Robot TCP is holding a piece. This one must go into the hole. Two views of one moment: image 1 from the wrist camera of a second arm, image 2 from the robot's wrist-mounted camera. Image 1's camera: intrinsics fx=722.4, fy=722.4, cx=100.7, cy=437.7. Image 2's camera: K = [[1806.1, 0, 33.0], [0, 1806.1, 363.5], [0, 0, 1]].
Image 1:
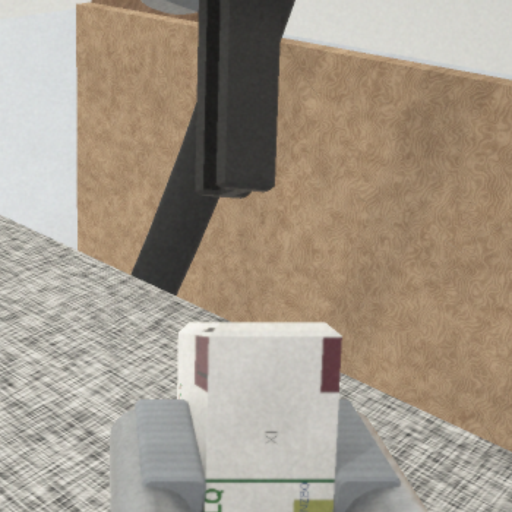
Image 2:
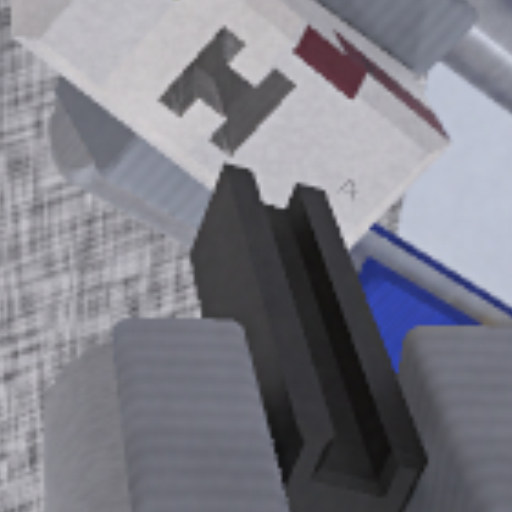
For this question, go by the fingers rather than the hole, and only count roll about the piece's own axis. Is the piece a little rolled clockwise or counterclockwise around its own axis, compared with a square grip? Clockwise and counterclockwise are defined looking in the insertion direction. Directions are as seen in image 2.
Clockwise
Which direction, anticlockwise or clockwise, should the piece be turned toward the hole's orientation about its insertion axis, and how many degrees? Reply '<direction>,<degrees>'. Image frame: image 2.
clockwise,22.6
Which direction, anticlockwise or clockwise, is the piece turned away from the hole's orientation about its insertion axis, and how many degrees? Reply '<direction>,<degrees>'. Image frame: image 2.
anticlockwise,22.6
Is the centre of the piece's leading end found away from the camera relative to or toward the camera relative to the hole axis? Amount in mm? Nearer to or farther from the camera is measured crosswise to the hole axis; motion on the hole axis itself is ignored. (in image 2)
Away, 4 mm
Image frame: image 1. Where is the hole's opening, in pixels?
(243,322)
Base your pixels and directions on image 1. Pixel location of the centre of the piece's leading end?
(234,193)
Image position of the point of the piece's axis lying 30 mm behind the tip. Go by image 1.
(239,14)
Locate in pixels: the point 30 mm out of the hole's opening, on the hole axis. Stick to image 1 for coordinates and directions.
(249,157)
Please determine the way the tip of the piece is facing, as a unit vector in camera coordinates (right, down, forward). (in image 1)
[0.00, 0.99, 0.16]
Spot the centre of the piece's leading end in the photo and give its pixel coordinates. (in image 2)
(255,219)
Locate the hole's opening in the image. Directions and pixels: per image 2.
(227,92)
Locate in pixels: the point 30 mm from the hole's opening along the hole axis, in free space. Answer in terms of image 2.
(262,208)
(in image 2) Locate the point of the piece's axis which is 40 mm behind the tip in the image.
(318,434)
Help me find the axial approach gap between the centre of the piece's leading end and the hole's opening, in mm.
23 mm
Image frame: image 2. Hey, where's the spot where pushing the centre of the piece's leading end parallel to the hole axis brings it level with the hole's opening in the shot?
(228,130)
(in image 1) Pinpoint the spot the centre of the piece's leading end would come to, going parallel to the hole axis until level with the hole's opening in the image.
(230,322)
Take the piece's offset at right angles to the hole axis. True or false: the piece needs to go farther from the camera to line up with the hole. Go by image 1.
True
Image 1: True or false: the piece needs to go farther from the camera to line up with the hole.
True
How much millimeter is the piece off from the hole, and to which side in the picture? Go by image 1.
2 mm to the left
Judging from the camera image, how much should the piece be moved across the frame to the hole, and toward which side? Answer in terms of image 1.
2 mm toward the right
